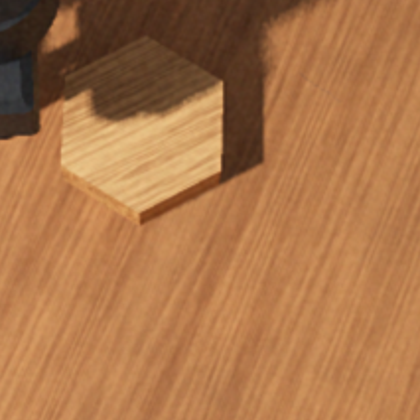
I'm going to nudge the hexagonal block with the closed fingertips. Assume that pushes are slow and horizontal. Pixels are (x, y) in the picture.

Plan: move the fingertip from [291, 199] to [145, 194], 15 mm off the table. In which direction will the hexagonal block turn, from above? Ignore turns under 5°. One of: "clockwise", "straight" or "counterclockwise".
clockwise
